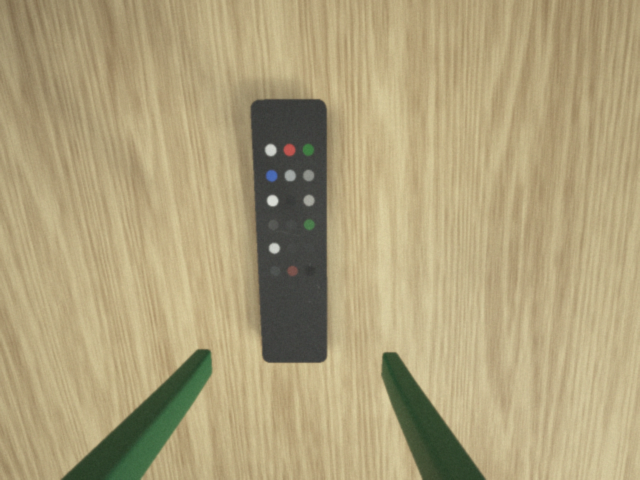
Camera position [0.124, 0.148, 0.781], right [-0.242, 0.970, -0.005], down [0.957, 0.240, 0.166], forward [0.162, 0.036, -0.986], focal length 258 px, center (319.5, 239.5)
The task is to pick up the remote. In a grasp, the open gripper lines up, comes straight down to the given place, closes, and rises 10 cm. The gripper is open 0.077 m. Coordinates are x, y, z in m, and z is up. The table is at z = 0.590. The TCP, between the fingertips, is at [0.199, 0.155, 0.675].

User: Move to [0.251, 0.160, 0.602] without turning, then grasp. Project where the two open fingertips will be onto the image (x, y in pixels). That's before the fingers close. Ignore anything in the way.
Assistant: [246, 362] and [346, 364]

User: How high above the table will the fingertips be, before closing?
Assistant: 0.012 m

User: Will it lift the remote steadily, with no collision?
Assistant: No.

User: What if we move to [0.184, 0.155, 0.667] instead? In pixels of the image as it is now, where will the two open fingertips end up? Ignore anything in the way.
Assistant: [224, 323] and [386, 326]

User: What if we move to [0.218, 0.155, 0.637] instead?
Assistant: [232, 350] and [358, 352]

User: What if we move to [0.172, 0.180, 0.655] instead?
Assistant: [285, 303] and [433, 305]

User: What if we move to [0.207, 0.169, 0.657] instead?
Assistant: [249, 359] and [395, 361]
